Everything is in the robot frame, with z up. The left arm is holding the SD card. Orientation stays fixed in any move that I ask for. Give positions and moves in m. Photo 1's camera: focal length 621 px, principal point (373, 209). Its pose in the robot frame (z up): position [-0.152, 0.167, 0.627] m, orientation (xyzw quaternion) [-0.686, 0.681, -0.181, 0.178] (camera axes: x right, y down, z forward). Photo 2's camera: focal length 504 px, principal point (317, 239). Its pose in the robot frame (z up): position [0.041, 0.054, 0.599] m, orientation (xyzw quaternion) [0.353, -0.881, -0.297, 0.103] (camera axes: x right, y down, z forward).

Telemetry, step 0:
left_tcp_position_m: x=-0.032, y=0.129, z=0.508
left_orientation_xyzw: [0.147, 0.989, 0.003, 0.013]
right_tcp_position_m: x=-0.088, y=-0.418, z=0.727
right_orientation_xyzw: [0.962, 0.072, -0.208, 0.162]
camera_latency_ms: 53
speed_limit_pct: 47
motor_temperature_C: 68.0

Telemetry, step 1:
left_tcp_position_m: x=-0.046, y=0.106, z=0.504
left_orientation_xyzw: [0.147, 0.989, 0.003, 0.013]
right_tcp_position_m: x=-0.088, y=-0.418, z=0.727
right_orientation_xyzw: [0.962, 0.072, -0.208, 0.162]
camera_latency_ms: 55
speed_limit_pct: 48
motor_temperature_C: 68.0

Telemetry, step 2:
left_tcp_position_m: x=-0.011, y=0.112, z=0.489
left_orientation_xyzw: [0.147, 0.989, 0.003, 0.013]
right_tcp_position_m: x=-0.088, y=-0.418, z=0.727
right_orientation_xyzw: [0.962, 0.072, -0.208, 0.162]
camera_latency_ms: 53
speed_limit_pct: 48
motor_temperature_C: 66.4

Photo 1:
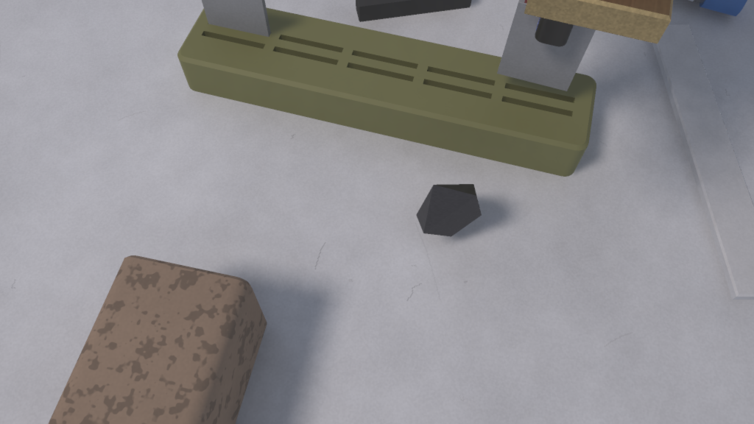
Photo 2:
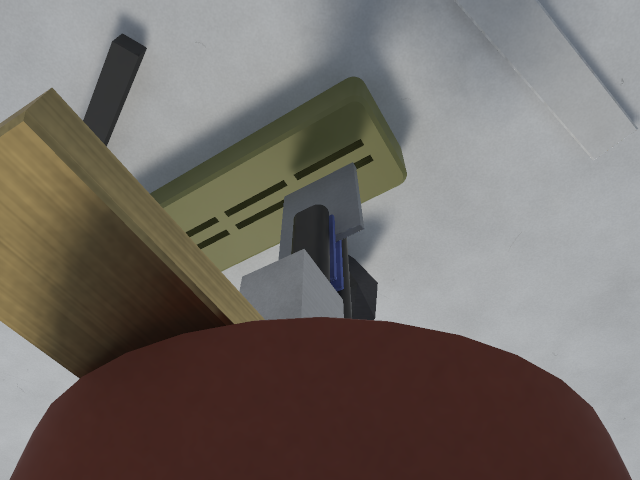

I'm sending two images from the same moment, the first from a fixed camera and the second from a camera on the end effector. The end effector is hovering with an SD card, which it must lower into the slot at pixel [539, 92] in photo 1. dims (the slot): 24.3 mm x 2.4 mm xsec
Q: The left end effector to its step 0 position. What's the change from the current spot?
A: x=-0.021, y=0.017, z=0.019
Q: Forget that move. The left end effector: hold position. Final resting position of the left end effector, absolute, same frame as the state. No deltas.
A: x=-0.011, y=0.112, z=0.489
